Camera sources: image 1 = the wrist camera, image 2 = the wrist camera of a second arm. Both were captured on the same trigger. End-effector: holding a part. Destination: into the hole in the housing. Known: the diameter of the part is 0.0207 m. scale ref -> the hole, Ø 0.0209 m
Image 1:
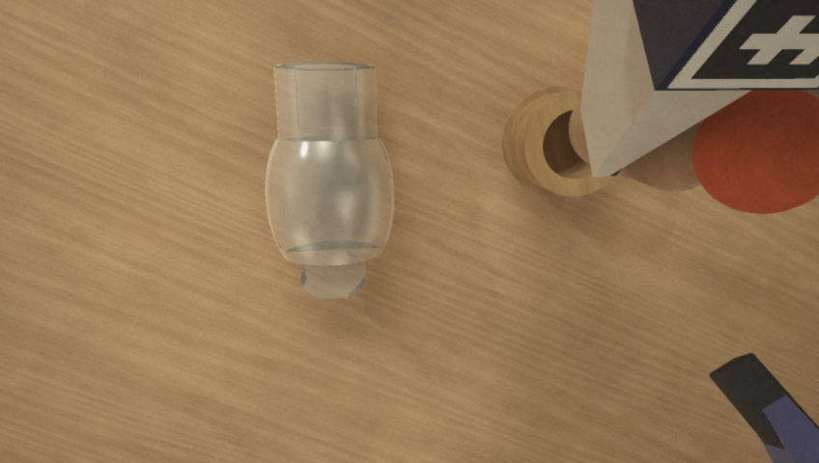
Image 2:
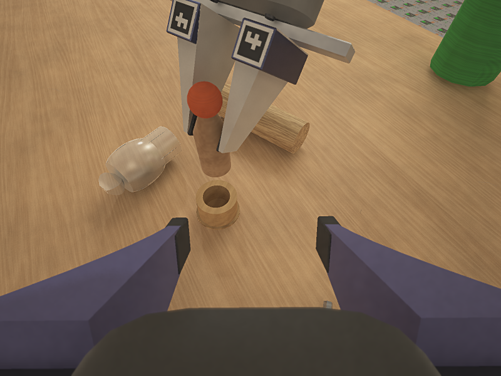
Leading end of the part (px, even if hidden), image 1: x=609, y=125
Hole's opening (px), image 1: x=576, y=144
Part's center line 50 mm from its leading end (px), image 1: x=743, y=147
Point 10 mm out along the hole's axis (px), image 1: x=589, y=146
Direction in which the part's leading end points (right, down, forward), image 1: [-0.05, -0.26, 0.96]
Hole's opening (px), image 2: x=216, y=196
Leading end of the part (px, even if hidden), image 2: x=216, y=165
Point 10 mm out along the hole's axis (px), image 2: x=215, y=188
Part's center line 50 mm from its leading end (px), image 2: x=206, y=107
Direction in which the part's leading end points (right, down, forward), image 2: [0.00, 0.57, 0.82]
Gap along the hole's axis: 27.6 mm
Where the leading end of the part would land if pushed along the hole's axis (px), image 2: x=219, y=189
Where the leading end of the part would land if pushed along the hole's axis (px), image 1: x=569, y=123

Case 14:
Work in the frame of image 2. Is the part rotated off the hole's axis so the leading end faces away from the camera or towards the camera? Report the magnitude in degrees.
Away, 1 degree

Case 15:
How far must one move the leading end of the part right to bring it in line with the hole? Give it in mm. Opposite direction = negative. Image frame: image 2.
-2.6

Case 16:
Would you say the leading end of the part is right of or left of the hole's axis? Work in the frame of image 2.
Right

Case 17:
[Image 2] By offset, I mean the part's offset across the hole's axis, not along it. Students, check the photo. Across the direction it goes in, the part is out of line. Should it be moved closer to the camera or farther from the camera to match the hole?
Closer

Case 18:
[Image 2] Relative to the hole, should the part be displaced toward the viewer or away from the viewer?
Toward the viewer

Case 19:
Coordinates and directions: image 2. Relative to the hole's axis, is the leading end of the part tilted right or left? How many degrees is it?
Right, 2 degrees

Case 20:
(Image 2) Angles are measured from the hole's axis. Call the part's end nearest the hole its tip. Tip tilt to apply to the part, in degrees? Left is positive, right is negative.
+2°

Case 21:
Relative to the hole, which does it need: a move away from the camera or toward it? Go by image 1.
away

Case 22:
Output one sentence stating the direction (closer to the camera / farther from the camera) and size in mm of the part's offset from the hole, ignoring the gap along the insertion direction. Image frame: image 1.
The part is 3.3 mm closer to the camera.
